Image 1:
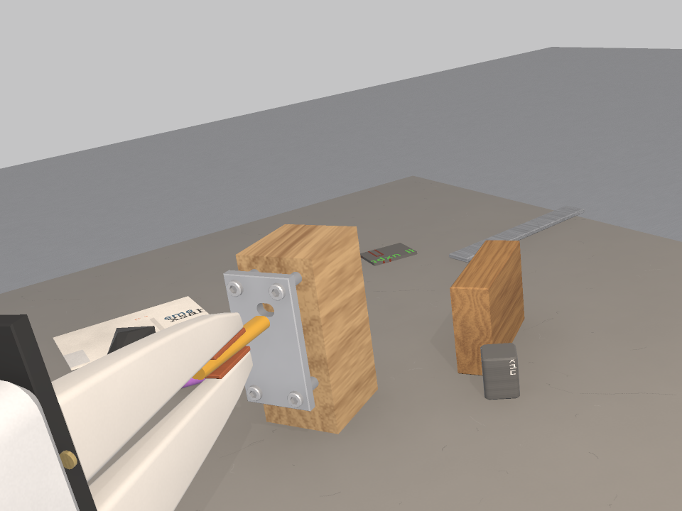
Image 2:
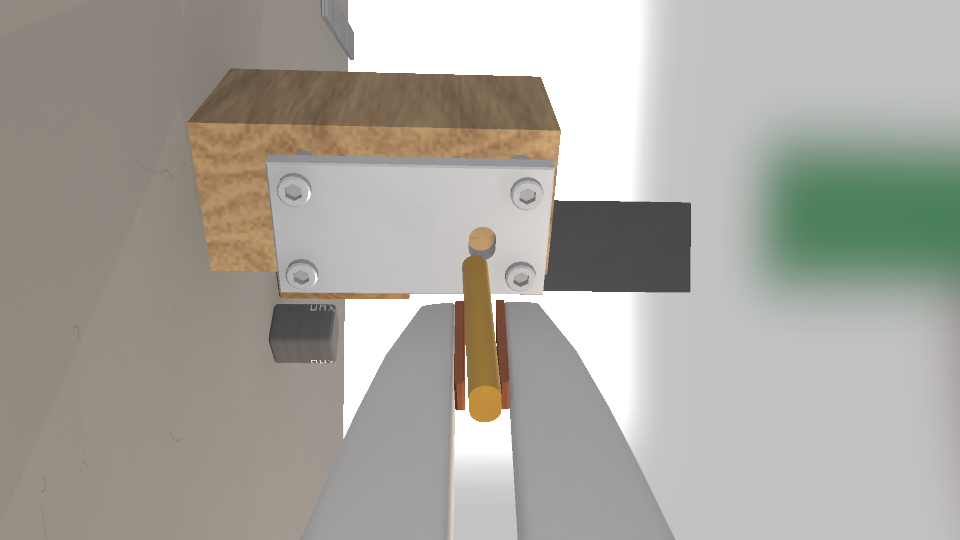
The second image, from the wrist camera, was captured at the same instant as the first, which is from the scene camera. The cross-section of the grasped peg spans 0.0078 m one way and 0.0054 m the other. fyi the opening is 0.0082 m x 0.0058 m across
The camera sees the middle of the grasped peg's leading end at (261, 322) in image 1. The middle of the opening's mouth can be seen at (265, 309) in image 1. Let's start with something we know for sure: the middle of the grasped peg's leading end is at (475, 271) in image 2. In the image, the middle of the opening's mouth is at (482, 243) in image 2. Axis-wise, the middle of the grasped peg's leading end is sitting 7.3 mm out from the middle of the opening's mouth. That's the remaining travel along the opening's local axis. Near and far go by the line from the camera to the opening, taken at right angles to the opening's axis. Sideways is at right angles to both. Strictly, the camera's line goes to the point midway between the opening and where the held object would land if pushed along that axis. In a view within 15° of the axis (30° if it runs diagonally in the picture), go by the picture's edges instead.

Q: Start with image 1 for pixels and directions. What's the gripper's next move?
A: Twist the grasped peg 4° clockwise, as seen from its rear end. Shift the grasped peg 3 mm up in the image and 1 mm away from the camera. Then slide it straight in.

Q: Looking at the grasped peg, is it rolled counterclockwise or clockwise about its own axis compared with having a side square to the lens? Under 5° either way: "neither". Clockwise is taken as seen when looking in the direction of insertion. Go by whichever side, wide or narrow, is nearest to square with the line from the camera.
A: Clockwise

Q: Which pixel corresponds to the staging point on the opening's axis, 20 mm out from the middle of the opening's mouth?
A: (236, 331)

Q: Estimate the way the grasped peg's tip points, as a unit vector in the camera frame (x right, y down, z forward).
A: [0.46, -0.35, 0.81]

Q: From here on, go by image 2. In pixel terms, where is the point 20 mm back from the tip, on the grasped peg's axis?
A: (479, 326)

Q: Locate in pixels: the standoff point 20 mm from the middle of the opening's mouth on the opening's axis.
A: (487, 294)

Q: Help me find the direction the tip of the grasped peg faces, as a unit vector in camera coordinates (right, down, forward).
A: [-0.04, -0.51, 0.86]

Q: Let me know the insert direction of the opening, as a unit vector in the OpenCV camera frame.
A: [-0.04, -0.51, 0.86]

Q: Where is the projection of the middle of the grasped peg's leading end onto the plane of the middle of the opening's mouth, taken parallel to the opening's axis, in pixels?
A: (473, 254)

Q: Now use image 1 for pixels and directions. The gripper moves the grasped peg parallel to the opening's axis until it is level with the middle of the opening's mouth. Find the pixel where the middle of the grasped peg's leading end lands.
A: (271, 314)

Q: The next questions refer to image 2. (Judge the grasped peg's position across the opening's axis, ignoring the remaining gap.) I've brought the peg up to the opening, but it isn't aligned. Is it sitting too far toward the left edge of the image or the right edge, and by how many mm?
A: The left edge, 2 mm

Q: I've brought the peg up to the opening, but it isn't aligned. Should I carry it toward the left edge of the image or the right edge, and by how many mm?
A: The right edge, 2 mm

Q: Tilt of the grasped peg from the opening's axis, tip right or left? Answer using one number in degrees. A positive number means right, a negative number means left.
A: 0
